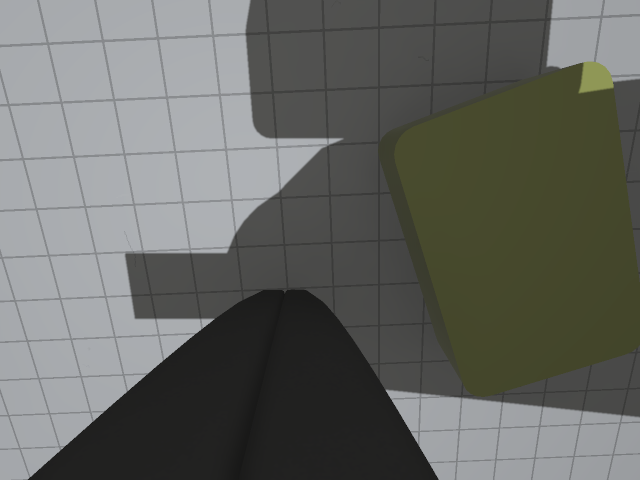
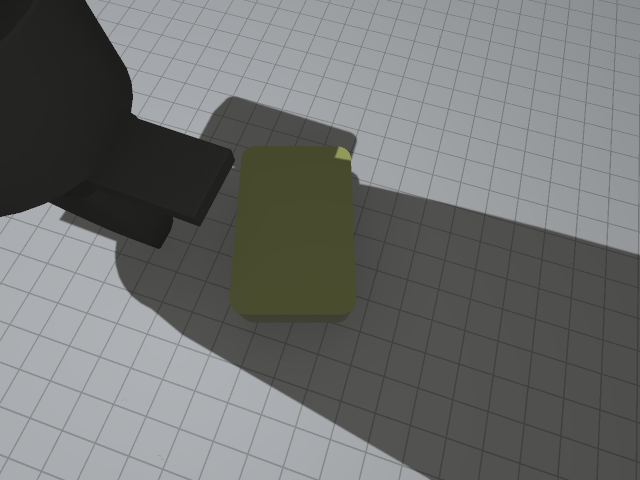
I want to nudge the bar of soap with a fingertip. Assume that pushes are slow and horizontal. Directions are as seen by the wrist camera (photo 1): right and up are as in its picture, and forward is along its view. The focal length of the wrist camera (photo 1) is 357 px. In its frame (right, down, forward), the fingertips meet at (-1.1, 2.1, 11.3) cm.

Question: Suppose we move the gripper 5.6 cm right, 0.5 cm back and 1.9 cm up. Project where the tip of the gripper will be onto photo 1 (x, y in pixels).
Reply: (469, 244)

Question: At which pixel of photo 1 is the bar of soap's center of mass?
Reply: (506, 238)

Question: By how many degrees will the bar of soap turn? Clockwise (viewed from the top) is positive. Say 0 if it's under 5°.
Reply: 0
